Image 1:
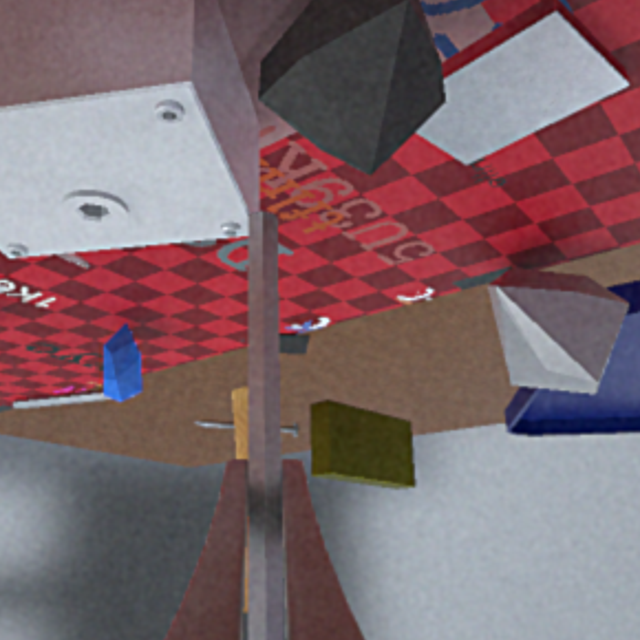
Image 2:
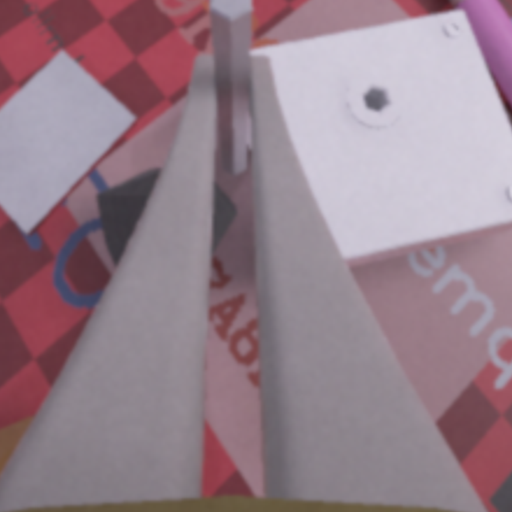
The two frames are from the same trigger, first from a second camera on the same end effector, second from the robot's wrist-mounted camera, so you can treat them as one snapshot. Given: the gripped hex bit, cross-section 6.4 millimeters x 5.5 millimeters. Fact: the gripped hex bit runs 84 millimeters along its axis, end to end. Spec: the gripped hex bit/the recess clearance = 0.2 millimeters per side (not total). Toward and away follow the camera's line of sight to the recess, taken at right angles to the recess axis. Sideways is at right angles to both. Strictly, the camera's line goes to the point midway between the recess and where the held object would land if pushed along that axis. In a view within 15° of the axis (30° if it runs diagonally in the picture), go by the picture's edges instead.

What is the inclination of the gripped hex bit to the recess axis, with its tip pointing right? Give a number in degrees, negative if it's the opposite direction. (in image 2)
+1
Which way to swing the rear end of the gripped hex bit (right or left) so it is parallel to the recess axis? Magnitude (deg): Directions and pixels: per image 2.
right, 1 degree
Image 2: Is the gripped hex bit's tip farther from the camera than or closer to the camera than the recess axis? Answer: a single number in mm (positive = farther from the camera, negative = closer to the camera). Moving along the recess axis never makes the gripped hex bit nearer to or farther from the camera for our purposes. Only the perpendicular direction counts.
-31.1
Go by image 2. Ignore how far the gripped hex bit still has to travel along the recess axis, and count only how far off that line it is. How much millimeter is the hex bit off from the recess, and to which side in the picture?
27.0 mm to the left
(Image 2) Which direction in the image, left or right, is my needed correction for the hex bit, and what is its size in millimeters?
Right, 27.0 mm
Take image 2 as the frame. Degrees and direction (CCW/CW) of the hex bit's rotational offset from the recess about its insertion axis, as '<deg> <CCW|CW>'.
11 CW
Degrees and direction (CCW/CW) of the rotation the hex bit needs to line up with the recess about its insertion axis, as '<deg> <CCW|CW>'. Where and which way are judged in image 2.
11 CCW
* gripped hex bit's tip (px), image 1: (262, 217)
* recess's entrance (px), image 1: (94, 213)
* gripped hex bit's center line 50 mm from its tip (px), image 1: (264, 487)
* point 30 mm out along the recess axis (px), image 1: (82, 343)
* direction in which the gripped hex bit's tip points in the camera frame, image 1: [-0.01, -0.95, 0.32]
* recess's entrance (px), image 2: (375, 99)
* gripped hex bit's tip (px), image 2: (234, 162)
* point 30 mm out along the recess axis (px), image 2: (399, 57)
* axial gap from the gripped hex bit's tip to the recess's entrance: 11.3 mm
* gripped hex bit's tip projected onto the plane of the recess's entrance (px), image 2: (234, 172)
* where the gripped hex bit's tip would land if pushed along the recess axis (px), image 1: (262, 165)
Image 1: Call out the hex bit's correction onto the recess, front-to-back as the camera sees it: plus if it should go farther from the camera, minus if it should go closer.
+23.7 mm
